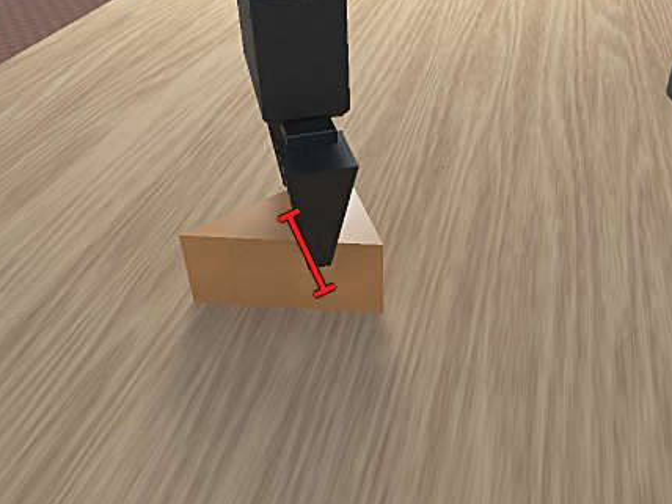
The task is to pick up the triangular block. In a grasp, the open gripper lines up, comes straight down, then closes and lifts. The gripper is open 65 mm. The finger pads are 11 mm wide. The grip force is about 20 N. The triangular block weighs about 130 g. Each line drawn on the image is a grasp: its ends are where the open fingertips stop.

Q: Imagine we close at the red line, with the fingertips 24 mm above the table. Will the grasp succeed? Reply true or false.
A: true
